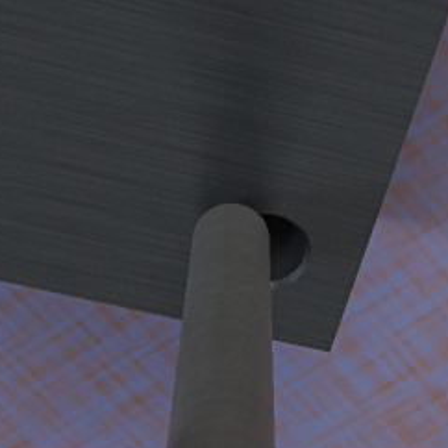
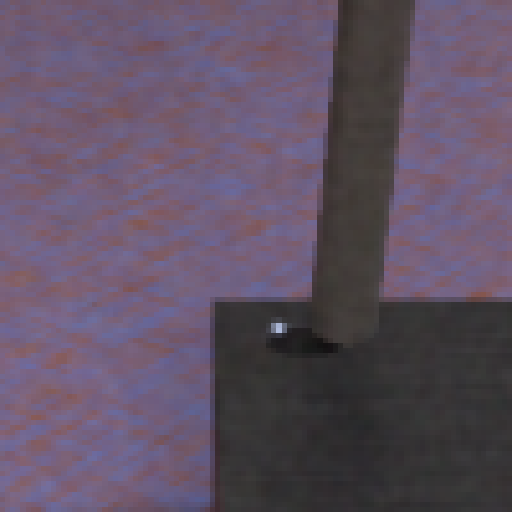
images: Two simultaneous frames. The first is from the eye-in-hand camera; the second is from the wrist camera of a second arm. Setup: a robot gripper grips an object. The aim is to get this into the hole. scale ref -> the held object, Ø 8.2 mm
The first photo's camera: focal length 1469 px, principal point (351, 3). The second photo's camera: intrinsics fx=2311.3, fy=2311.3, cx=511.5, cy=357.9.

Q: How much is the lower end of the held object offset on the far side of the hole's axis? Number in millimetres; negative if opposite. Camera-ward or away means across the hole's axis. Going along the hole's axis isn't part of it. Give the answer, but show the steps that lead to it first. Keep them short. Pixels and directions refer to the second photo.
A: The second photo: tip at (342, 326), hole at (304, 338)
The first photo: tip at (231, 237), hole at (264, 251)
Let g be the gap along the axis, d the offset away from the second photo's camera, and s the offset to the right in the second photo
s ≈ 4.6 mm
In the second photo it looks 1.5 mm out along the axis: 0.9 g + 0.43 d = 1.5
In the first photo it looks -1.3 mm out along the axis: 0.57 g + 0.79 d - 0.24 s = -1.3
Solving: g = 2.7 mm, d = -2.2 mm
Final answer: -2.2
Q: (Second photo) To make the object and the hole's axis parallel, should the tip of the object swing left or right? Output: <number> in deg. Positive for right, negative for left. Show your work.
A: Tip at (342, 326)
30 mm back along its center line: (364, 121)
If it were straight, that would be at (350, 88)
The difference has a component of 14.4 px right
At about 8.91 px/mm, that's 14.4 / 8.91 = 1.6 mm
Its rear end leans asin(1.6 / 30) = 3° that way, so its tip points left
Final answer: 3
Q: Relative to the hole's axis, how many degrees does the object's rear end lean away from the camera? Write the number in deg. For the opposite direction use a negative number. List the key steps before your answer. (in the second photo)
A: If it were straight, the object would be seen about 65° from end-on
It's seen about 50° from end-on
Its rear end leans 65 - 50 = 15° towards the camera, so its tip points away from the camera
Final answer: -15
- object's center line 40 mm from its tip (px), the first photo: (223, 400)
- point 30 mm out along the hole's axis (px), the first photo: (255, 440)
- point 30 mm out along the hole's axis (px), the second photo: (309, 103)
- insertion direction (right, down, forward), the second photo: [-0.06, 0.90, 0.43]
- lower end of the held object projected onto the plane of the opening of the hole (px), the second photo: (341, 347)
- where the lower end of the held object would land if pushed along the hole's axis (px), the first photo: (232, 223)
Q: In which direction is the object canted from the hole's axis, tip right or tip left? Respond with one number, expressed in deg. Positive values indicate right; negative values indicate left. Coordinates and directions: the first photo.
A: -1
